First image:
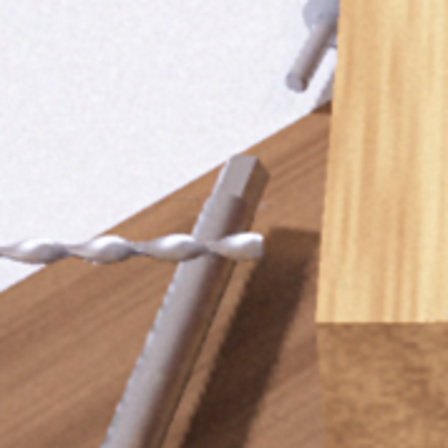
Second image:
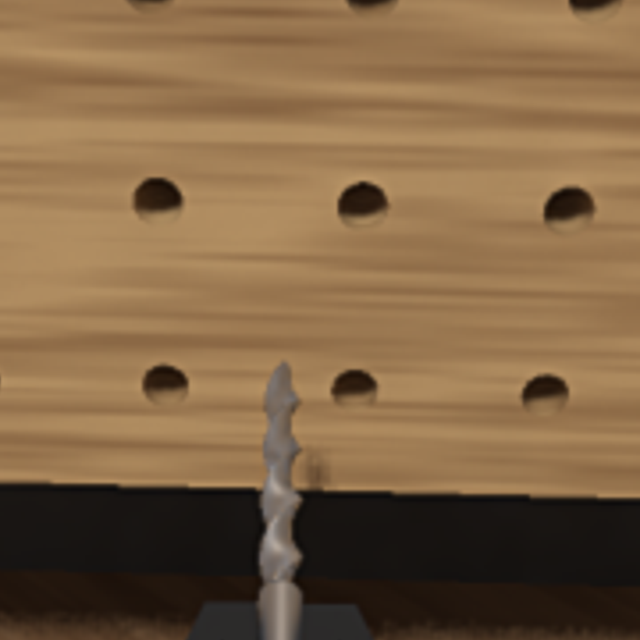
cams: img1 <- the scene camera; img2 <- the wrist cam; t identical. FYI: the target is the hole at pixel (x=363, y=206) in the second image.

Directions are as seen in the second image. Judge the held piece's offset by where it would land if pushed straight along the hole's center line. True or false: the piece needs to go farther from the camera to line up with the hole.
False
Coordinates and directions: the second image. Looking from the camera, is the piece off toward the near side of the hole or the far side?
Far side
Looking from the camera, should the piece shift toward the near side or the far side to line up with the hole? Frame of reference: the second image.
Near side
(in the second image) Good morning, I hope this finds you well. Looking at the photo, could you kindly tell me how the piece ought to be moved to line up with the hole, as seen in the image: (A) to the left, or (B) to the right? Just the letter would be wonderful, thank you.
B
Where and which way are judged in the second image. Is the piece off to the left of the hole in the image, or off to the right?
It's off to the left.
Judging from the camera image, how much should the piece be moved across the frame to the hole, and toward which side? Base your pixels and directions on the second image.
6.5 mm toward the right
